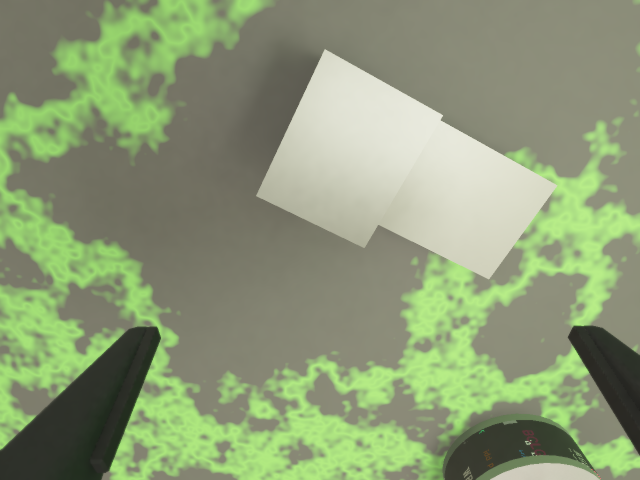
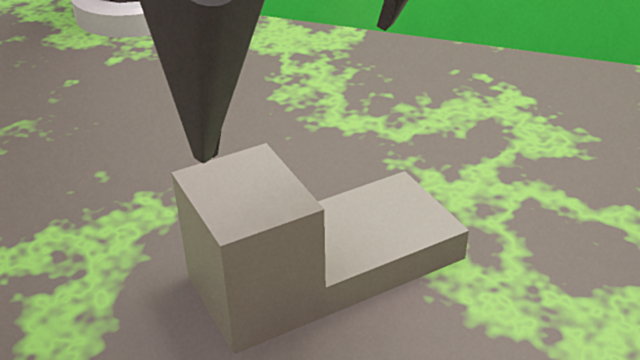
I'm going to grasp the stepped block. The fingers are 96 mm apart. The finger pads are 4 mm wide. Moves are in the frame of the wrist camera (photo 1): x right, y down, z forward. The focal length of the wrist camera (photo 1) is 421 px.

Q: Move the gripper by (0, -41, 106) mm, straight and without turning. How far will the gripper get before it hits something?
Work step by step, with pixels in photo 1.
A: Path of the gripper's tip: (364, 330) to (341, 199)
Height above the table: 116 mm to 2 mm
After 99 mm, a finger hits the stepped block at (453, 211).
Answer: About 99 mm

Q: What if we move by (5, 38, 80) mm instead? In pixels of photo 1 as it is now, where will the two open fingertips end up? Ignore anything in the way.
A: (242, 380) and (468, 380)

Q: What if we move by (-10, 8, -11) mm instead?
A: (94, 381) and (552, 380)

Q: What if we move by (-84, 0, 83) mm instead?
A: (38, 289) and (260, 289)

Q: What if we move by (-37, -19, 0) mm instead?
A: (1, 251) and (410, 249)
